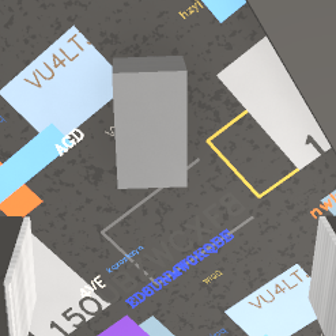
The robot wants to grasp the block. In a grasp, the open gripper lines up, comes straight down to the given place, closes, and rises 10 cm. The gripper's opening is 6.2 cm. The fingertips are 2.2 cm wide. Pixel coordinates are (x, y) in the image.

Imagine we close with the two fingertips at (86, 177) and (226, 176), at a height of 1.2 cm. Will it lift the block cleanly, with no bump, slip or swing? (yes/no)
yes
